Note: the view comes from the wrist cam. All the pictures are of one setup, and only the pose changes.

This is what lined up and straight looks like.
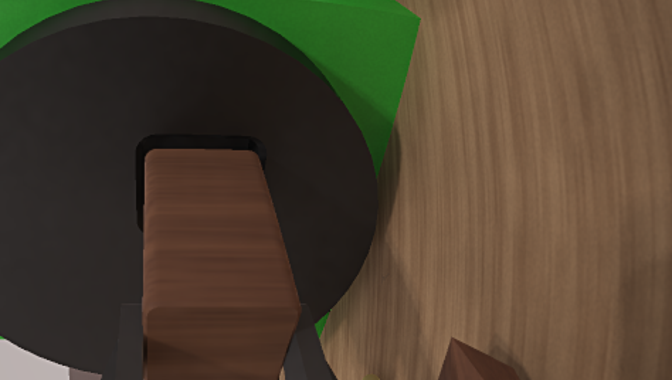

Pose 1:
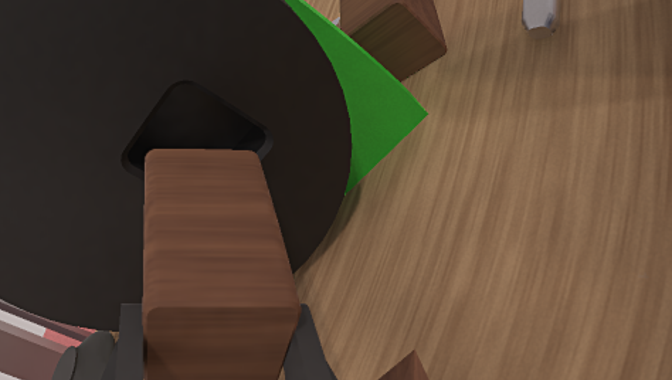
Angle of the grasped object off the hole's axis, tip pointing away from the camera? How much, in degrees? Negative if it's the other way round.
-1
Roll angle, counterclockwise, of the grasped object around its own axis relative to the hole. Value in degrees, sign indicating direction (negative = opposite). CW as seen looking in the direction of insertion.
32
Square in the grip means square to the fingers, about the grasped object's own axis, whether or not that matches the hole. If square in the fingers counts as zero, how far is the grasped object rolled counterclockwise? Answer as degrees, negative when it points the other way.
0
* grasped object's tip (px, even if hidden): [199, 194]
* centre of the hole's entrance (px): [196, 150]

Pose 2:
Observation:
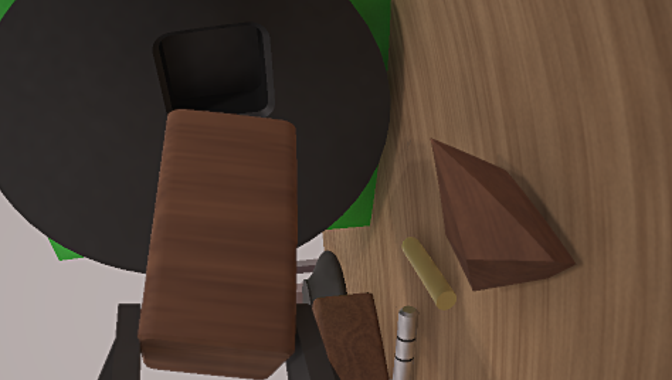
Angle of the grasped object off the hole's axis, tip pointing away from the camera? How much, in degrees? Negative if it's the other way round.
-17
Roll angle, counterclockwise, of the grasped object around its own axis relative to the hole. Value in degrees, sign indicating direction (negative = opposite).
-11
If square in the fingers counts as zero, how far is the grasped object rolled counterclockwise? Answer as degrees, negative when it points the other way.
2
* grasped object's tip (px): [227, 149]
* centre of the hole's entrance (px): [216, 77]

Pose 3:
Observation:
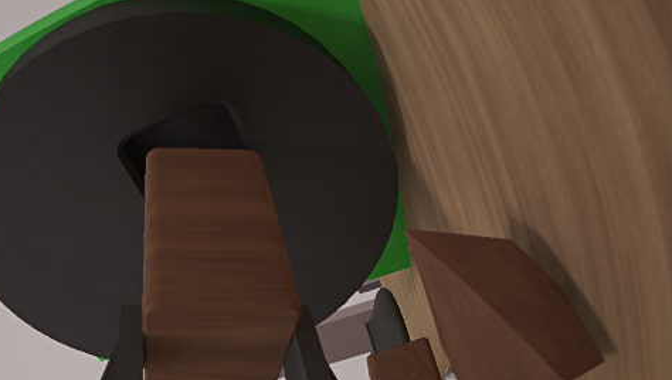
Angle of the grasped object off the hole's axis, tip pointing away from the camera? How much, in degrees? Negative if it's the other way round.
0
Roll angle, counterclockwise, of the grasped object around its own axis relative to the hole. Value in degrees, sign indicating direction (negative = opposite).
-26
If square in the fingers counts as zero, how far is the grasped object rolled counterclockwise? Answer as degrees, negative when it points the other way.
0
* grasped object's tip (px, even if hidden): [200, 193]
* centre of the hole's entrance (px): [193, 167]

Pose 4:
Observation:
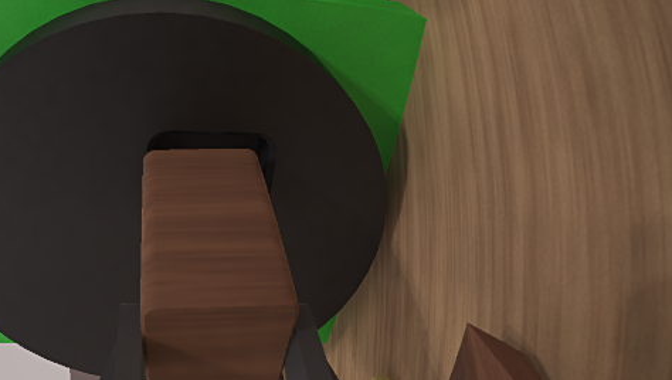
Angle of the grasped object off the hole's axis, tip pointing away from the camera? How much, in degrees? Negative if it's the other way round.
-2
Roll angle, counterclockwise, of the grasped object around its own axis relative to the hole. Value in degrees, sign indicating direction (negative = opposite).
2
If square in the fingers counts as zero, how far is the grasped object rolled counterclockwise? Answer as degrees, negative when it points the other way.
2
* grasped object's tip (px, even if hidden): [199, 194]
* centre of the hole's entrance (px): [209, 187]

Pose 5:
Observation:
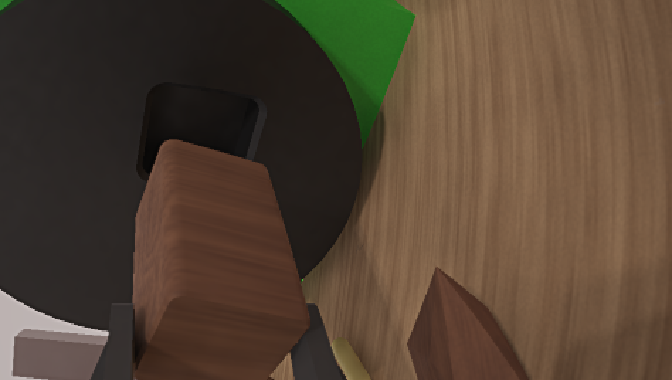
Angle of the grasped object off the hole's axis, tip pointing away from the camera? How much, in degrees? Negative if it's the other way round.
0
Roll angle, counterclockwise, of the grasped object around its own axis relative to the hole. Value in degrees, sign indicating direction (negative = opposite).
-9
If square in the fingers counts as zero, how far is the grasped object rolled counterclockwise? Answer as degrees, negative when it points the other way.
-17
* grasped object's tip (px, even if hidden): [199, 194]
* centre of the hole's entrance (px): [199, 140]
